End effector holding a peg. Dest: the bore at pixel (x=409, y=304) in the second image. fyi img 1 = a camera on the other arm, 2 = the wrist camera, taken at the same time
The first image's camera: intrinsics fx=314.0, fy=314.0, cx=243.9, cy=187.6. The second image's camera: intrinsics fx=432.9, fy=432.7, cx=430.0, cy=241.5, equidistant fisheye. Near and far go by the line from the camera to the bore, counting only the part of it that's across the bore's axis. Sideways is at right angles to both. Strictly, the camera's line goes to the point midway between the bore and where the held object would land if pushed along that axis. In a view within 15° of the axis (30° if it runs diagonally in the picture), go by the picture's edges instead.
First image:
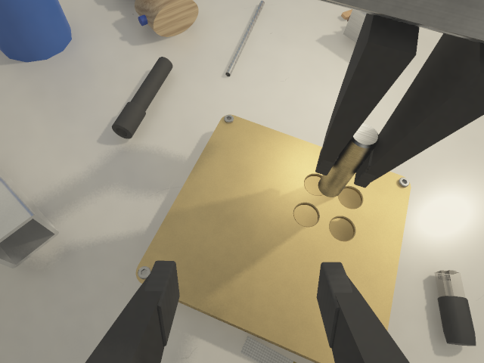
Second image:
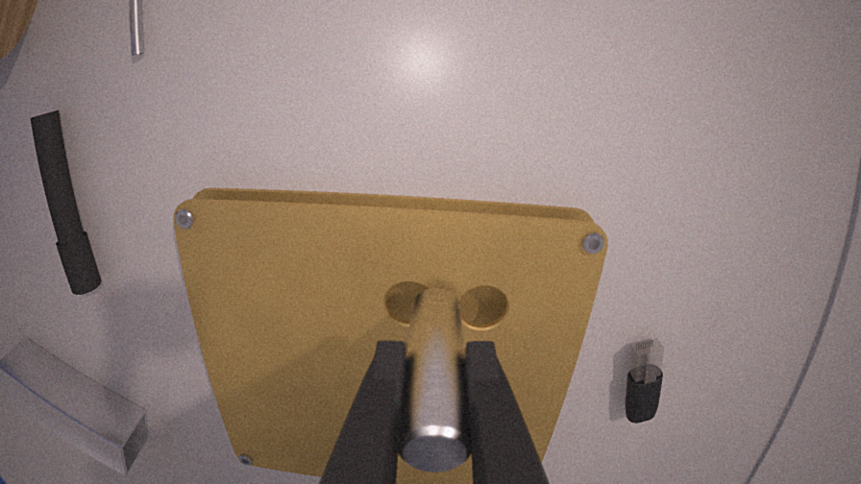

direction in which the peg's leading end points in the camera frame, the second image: [0.01, -0.40, 0.92]
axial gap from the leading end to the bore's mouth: 1.3 mm
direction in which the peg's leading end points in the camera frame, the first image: [-0.07, 0.46, 0.89]
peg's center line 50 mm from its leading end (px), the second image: [434, 432]
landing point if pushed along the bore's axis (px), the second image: [435, 305]
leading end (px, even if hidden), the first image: [329, 187]
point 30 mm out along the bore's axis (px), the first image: [330, 159]
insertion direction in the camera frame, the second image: [0.01, -0.40, 0.92]
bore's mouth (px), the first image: [316, 184]
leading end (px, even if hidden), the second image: [435, 307]
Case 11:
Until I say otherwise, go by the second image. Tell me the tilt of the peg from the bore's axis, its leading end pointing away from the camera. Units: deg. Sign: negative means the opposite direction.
0
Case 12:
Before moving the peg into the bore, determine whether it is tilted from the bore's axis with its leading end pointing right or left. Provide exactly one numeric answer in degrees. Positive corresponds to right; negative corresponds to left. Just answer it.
0
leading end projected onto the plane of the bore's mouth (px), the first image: [328, 188]
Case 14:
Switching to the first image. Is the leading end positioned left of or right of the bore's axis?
right
